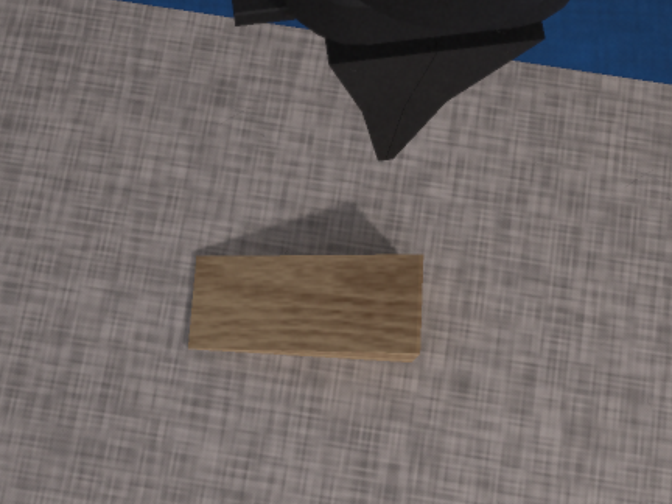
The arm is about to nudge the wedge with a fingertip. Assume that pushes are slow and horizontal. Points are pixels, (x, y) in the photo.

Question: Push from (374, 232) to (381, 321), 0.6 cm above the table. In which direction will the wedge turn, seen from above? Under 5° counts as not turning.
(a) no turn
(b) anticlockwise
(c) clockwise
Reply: c
